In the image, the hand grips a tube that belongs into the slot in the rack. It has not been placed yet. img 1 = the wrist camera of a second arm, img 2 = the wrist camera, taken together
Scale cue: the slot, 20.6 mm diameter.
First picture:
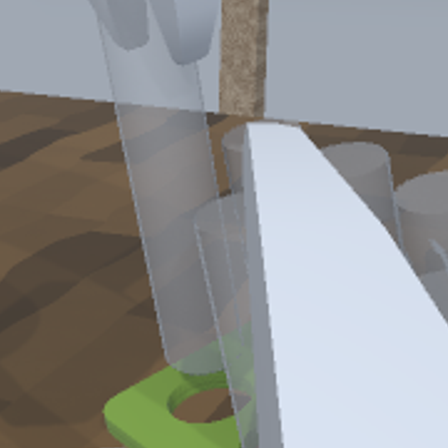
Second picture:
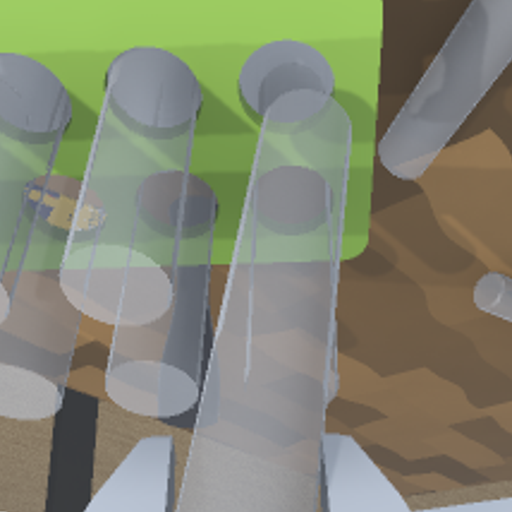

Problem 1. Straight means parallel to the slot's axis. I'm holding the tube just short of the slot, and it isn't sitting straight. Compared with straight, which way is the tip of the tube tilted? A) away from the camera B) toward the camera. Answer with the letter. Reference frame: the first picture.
A
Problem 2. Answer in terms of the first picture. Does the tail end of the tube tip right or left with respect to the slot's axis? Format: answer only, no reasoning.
right
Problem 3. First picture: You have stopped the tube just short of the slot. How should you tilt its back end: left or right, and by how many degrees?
Left, 2°
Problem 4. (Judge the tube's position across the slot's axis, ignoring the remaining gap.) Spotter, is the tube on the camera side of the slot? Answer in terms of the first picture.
No
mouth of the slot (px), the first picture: (209, 397)
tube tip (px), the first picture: (204, 352)
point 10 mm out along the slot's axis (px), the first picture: (201, 361)
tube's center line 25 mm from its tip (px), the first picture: (188, 264)
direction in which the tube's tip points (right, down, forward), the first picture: [0.16, 0.88, 0.45]
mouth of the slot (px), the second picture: (286, 90)
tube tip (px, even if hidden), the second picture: (307, 130)
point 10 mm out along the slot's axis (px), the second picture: (286, 118)
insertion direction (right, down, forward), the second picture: [0.00, -0.84, 0.55]
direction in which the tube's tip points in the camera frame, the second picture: [0.11, -0.82, 0.56]
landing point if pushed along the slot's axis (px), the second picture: (306, 105)
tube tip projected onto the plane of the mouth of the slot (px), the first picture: (211, 383)
